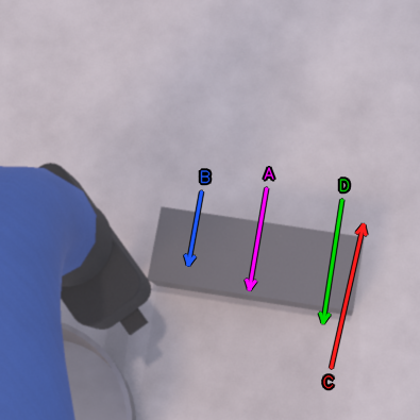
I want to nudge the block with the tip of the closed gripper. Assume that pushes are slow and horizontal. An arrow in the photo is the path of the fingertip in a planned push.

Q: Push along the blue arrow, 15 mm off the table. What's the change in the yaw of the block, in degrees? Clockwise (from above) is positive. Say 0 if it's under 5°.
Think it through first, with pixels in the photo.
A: The push goes from (201, 191) to (188, 264).
In the photo, it goes mostly down.
The center of mass is at (258, 262).
The push's line passes left of the center of mass.
Pushing down, left of the center of mass, turns it counterclockwise.
Answer: -27
